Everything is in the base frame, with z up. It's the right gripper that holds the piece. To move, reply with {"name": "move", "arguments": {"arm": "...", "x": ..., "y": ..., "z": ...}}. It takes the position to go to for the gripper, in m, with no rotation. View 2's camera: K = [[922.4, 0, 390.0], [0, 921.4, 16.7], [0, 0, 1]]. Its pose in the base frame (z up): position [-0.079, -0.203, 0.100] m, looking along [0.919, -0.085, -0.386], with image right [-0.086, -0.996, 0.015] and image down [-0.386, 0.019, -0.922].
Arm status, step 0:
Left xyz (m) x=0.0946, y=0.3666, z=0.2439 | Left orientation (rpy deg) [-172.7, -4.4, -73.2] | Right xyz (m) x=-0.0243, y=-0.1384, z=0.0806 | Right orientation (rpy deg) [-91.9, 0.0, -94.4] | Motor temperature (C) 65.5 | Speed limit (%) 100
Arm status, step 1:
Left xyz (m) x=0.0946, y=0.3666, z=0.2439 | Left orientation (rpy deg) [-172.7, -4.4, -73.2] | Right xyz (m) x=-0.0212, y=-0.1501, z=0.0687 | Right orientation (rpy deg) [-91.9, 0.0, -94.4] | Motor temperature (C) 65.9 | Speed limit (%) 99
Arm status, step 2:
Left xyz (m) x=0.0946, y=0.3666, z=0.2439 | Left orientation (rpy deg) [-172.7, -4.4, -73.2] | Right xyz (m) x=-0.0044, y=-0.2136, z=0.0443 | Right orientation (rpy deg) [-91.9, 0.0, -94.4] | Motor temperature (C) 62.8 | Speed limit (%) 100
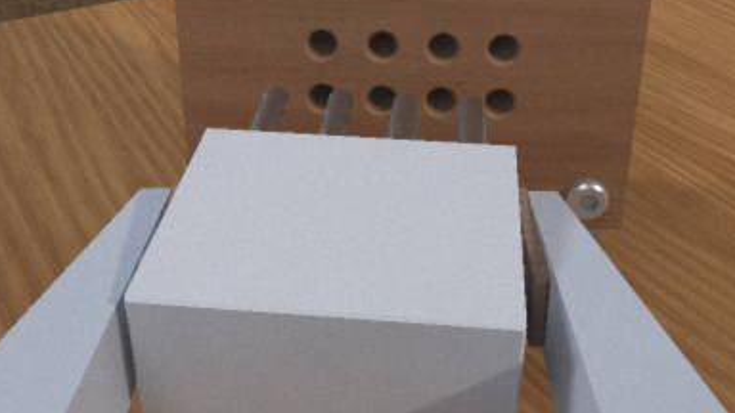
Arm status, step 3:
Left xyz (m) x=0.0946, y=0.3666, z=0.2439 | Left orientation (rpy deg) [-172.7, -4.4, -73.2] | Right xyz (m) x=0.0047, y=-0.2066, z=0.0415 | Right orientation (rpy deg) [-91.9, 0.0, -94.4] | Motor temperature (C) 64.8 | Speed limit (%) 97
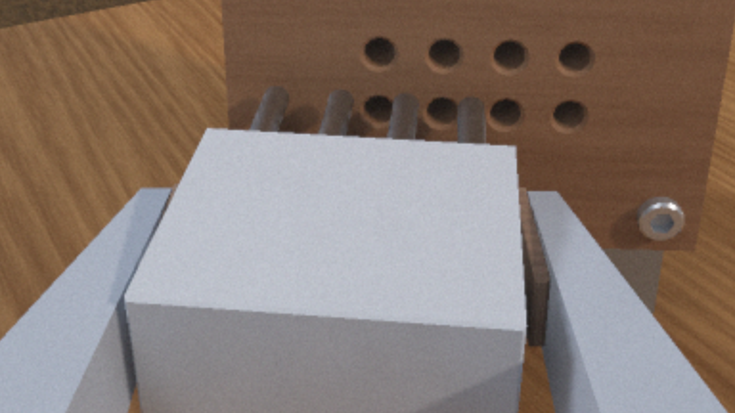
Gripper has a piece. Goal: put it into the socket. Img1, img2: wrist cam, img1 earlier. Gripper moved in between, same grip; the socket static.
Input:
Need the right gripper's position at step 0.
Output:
x=-0.0243, y=-0.1384, z=0.0806
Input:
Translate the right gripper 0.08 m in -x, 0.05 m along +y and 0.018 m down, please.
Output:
{"name": "move", "arguments": {"arm": "right", "x": -0.0753, "y": -0.1566, "z": 0.0235}}
